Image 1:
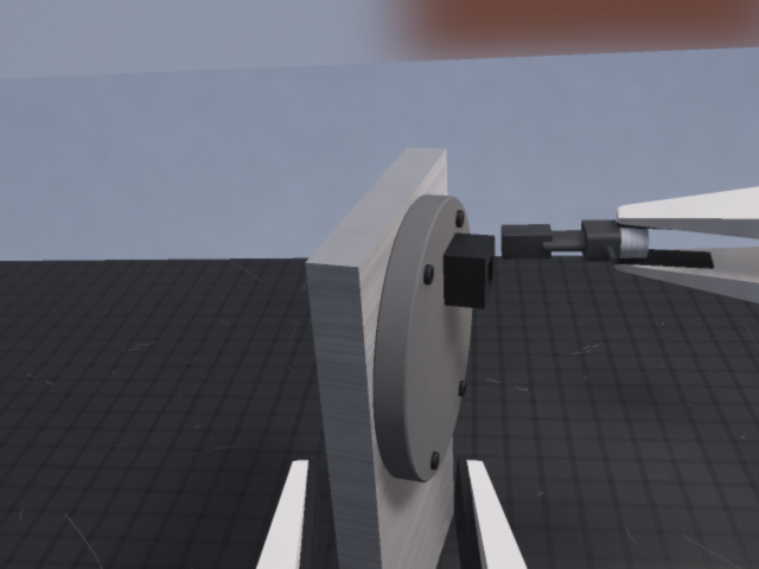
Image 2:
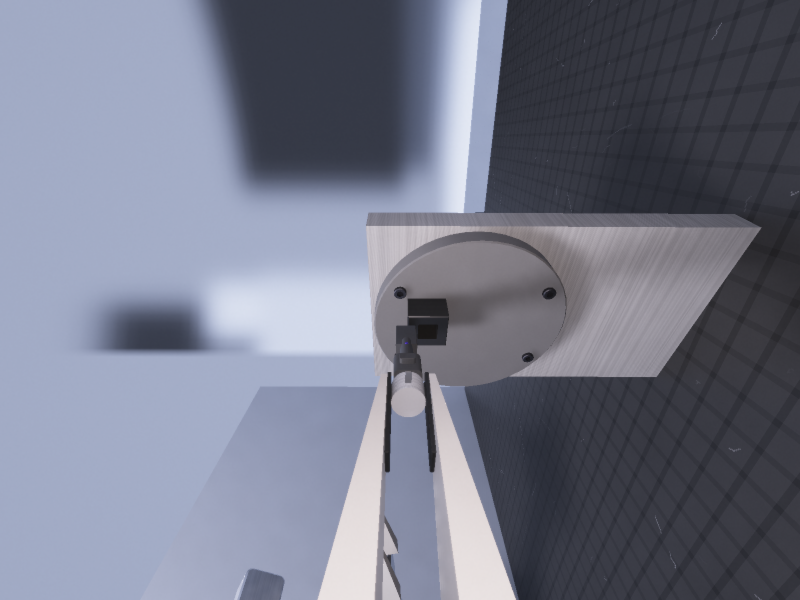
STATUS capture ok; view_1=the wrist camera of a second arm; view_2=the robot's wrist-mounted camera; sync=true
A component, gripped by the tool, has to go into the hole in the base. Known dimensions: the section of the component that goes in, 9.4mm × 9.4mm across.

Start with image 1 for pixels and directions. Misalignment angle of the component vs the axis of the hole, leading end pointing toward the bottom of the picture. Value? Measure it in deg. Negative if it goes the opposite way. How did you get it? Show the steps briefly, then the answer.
Leading end at (501, 242)
30 mm back along its center line: (589, 240)
If it were straight, that would be at (590, 248)
The difference has a component of 8.0 px toward the top of the picture
At about 2.93 px/mm, that's 8.0 / 2.93 = 2.7 mm
Its tail end leans asin(2.7 / 30) = 5° that way, so its leading end points toward the bottom of the picture
Final answer: 5

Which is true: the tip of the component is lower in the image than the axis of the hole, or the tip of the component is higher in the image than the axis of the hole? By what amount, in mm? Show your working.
Leading end at (501, 242), hole at (490, 271)
Gap along the axis ≈ 3.6 mm
Pushed straight in, it lands at (491, 241)
Its miss has a component of 30.6 px toward the top of the picture
Scale that way ≈ 2.84 px/mm
Offset = 30.6 / 2.84 = 10.8 mm
Final answer: 10.8 mm higher

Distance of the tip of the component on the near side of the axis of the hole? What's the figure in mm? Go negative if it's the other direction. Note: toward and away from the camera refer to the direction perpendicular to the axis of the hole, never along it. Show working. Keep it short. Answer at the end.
Image 1: leading end at (501, 242), hole at (490, 271)
Image 2: leading end at (405, 333), hole at (427, 332)
Let g be the gap along the axis, d the offset away from image 1's camera, and s the offset downward in image 1
s ≈ -10.8 mm
In image 1 it looks 3.0 mm out along the axis: 0.99 g + 0.16 d = 3.0
In image 2 it looks -0.1 mm out along the axis: 0.68 g - 0.62 d + 0.4 s = -0.1
Solving: g = 3.5 mm, d = -3.0 mm
Final answer: 3.0

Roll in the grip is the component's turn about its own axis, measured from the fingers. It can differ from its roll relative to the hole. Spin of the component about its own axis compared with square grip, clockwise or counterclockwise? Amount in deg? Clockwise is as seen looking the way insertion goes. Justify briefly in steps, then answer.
Across its leading end, its midline runs from (501, 253) to (501, 230)
Square in the fingers, that would run from (501, 253) to (501, 230)
So it's rolled about 0°
Final answer: 0°

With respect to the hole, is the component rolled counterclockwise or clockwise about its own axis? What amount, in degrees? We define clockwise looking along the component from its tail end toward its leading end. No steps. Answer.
0°

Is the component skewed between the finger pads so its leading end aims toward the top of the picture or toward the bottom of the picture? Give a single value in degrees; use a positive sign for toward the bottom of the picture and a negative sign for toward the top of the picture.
0

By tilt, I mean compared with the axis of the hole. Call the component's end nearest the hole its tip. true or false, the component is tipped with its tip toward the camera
true

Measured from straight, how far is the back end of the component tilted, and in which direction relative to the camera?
12°, away from the camera

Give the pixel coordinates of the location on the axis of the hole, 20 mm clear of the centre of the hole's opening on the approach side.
(547, 276)

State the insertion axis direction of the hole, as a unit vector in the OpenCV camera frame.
[-0.95, -0.09, 0.30]

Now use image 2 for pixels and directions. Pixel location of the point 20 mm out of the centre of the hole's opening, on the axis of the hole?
(430, 362)

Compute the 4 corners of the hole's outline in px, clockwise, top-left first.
(418, 324), (438, 324), (436, 339), (417, 339)

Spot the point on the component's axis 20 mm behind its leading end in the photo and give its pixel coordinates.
(406, 357)

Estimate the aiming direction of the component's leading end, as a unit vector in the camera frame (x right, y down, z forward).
[0.00, -0.41, 0.91]

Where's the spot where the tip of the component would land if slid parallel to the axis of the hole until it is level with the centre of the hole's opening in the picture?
(405, 328)

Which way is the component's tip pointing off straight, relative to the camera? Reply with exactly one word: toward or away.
away

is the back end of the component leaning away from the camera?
no

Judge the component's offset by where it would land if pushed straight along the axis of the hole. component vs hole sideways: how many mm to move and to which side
10.8 mm, right
